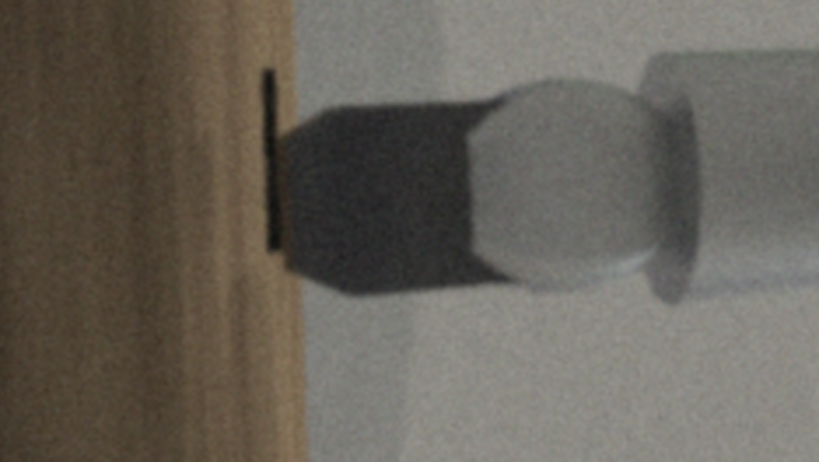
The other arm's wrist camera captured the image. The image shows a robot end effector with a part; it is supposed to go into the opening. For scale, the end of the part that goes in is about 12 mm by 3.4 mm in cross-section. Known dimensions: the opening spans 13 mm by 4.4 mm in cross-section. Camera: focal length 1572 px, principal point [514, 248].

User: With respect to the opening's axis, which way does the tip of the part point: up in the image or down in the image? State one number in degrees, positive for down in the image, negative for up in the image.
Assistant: 3
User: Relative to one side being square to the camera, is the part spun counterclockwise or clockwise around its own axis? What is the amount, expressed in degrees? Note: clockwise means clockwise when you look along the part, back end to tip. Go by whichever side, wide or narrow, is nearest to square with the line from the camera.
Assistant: 3° counterclockwise
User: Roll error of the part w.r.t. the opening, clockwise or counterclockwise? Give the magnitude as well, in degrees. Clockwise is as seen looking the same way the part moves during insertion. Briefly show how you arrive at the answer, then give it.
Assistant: Across its tip, its midline runs from [281, 137] to [288, 272]
Matched to the opening, that would run from [281, 137] to [288, 271]
So it's rolled about 1° clockwise
=> 1° clockwise
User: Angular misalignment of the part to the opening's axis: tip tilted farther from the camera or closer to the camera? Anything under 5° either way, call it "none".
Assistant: Closer
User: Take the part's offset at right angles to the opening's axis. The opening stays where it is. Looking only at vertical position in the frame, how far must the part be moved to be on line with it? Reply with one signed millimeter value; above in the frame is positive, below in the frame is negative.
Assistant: +2.9 mm
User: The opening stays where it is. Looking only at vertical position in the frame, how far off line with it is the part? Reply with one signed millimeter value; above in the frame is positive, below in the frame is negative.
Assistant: -2.9 mm
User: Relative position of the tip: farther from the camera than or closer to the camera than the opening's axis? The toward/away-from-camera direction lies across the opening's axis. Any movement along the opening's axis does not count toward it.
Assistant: Closer
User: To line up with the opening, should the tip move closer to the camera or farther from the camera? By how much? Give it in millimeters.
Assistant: 12.3 mm farther
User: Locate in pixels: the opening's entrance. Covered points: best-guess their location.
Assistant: [271, 161]
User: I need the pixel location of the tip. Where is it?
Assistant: [285, 205]
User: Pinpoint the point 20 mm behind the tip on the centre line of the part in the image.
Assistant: [571, 186]
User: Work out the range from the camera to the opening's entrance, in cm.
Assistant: 11.2 cm
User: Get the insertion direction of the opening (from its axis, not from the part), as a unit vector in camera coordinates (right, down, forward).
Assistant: [-0.99, 0.01, 0.11]
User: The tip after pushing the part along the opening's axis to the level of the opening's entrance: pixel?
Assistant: [220, 205]
